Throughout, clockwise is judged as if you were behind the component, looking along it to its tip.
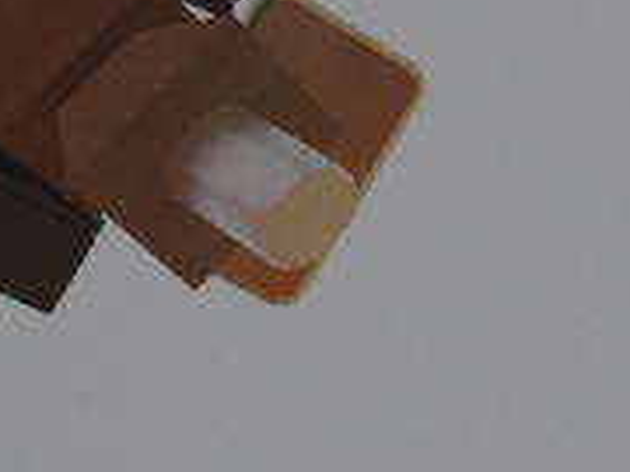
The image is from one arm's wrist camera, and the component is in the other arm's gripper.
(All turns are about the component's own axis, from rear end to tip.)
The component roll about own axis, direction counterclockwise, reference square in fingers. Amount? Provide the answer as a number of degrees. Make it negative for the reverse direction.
+14
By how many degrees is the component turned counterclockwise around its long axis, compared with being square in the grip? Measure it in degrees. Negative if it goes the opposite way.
+14
